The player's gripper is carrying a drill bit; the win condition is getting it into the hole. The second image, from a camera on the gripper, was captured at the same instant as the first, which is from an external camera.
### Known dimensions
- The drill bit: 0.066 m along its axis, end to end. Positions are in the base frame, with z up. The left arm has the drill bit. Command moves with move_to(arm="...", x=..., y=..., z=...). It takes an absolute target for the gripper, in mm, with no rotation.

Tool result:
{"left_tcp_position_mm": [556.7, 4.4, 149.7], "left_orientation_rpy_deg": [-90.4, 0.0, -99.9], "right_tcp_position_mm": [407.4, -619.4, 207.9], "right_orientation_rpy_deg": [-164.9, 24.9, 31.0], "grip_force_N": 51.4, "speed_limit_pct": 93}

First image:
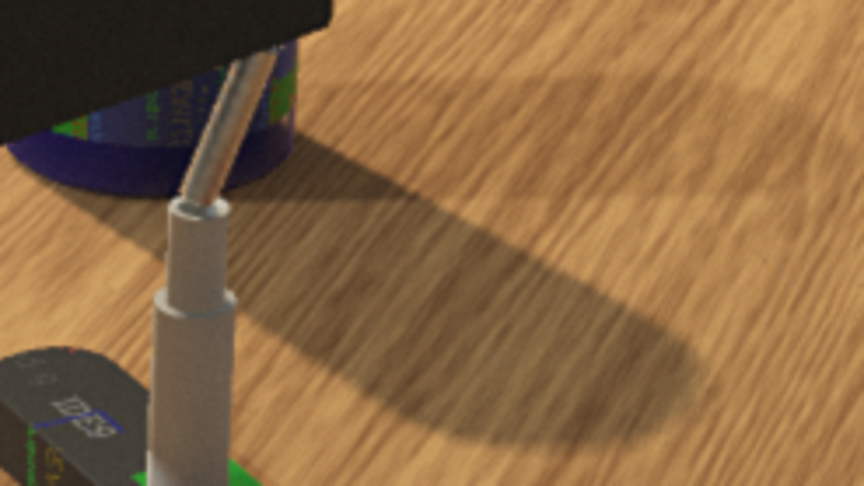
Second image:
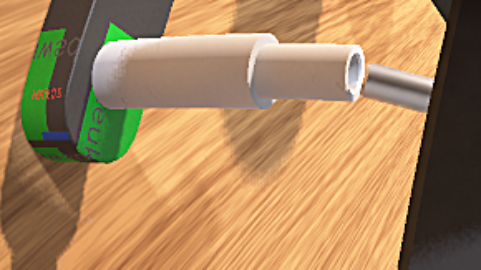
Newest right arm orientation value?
[-164.9, 24.9, 31.0]
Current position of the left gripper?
[556.7, 4.4, 149.7]
